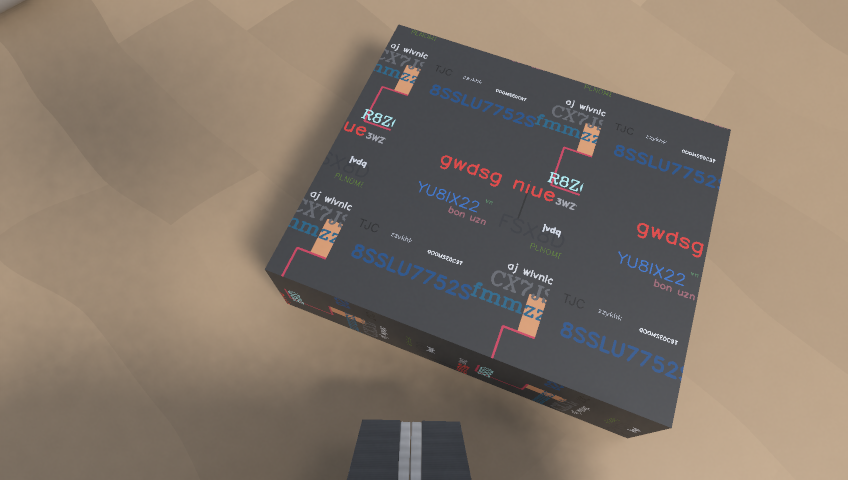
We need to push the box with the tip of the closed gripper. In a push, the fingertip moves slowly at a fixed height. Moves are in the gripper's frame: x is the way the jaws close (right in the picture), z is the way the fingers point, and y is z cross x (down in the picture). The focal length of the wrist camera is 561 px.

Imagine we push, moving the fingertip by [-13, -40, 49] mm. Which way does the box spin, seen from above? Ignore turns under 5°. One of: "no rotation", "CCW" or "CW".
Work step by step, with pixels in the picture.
The push goes from [410, 442] to [368, 193].
In the picture, it goes mostly up.
The center of mass is at [505, 217]. Projected to the push's height, it's at [510, 205].
The push's line passes left of the center of mass.
Pushing up, left of the center of mass, turns it clockwise.
Answer: CW

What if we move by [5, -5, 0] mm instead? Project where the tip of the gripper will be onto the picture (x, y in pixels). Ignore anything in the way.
[434, 427]

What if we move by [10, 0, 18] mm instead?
[452, 388]

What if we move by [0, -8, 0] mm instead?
[411, 415]

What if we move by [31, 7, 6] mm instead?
[538, 446]

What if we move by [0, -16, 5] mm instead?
[412, 373]

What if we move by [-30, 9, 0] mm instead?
[280, 467]
